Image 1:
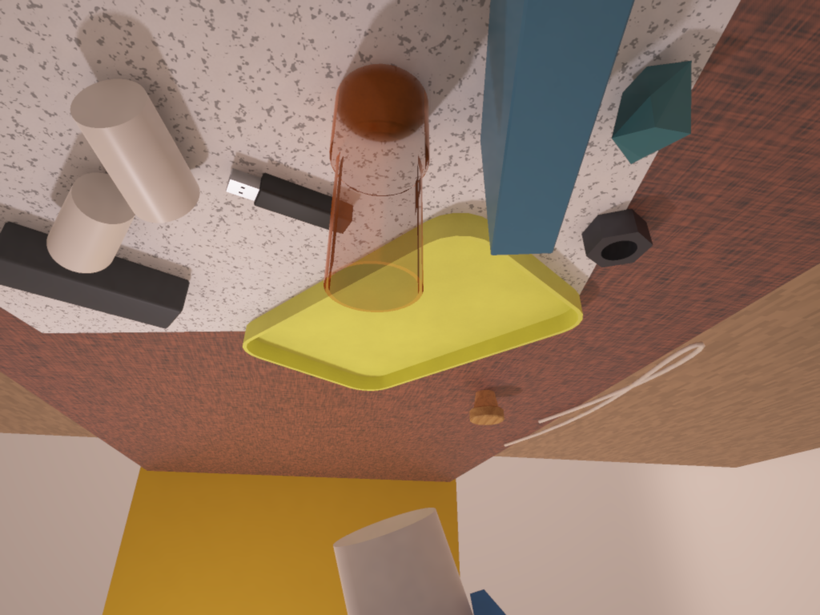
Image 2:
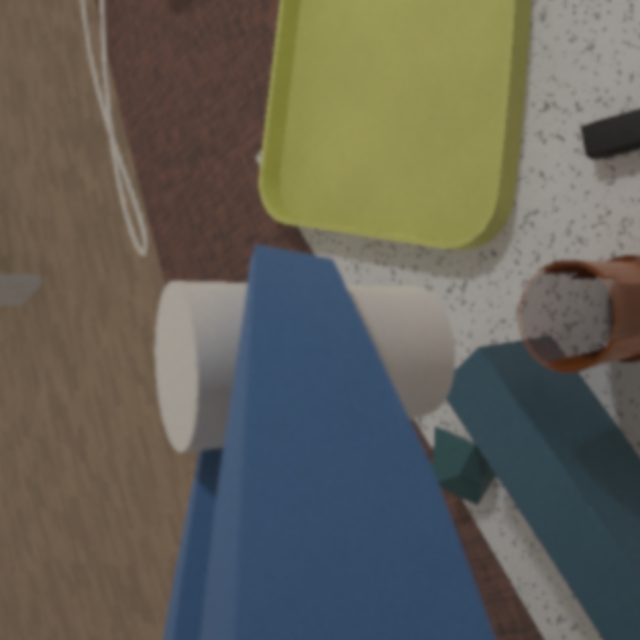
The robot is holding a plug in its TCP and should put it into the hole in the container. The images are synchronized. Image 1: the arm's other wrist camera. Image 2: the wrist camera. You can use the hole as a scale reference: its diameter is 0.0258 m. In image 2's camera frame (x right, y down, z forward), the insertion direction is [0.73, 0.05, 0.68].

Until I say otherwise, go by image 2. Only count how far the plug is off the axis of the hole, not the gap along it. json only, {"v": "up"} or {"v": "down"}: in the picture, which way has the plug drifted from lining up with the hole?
{"v": "down"}

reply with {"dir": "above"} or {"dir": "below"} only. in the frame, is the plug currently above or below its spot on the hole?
{"dir": "below"}

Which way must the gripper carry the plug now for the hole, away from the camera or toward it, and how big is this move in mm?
Toward the camera, 3.7 mm.

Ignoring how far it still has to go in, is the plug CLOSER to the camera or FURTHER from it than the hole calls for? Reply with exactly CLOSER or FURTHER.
FURTHER

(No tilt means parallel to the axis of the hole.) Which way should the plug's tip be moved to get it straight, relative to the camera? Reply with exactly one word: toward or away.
away

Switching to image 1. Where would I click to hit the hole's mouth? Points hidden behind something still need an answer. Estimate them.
[373, 288]

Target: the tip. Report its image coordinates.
[385, 526]

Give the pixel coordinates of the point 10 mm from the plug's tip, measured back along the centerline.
[398, 574]

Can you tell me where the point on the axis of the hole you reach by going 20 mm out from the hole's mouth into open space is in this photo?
[371, 354]

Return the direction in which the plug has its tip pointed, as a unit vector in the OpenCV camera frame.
[-0.30, -0.92, 0.26]

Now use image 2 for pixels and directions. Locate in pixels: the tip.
[417, 351]

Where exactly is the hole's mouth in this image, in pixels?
[567, 316]

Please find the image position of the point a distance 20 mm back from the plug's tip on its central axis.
[317, 359]

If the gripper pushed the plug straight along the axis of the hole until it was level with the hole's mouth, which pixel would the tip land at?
[555, 332]

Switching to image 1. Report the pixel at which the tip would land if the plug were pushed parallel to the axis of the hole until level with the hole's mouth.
[391, 286]
